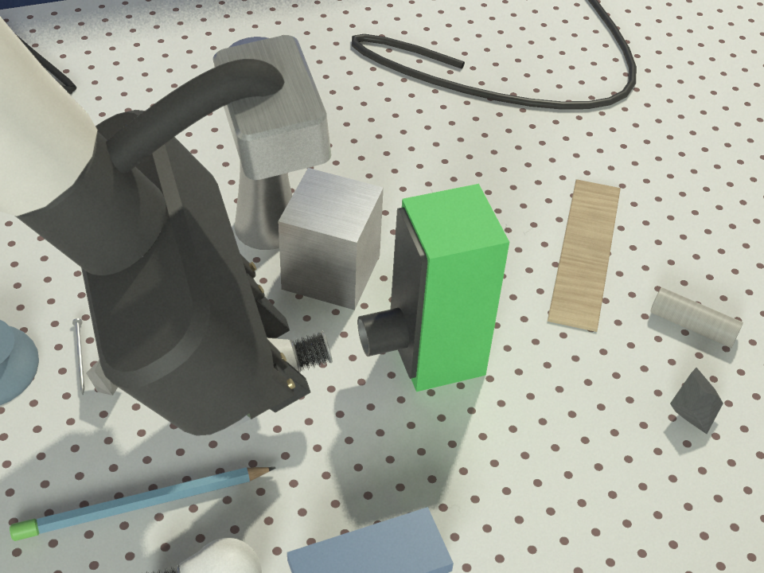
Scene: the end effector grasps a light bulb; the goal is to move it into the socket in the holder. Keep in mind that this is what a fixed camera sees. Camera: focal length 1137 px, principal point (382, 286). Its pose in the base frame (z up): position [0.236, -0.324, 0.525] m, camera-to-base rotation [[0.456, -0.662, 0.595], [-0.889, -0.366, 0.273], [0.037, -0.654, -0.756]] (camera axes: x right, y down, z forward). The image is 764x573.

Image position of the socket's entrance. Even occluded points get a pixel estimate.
(363, 336)
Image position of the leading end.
(327, 346)
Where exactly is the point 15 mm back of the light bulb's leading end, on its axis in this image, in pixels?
(298, 355)
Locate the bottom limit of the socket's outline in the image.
(367, 353)
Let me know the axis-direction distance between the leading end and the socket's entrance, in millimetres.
21.0 mm
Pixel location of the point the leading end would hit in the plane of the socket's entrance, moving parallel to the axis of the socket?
(369, 337)
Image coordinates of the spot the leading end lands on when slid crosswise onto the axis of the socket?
(322, 345)
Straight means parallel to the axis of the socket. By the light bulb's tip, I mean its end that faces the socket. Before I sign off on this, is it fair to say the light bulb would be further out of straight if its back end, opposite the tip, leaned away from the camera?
Yes
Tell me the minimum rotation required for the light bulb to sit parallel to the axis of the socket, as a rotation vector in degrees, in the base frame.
[5, 5, 0]
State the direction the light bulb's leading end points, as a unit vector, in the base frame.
[0.69, -0.71, 0.12]
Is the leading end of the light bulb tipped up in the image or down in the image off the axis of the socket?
up
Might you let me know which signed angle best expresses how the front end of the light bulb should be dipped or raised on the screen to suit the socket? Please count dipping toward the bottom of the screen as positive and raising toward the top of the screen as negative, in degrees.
+4°
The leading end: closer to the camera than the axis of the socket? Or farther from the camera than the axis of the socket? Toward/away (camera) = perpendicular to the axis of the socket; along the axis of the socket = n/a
closer
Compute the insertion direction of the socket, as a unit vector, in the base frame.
[0.70, -0.71, 0.00]
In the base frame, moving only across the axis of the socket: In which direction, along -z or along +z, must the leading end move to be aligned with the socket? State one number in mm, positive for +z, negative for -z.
-10.5
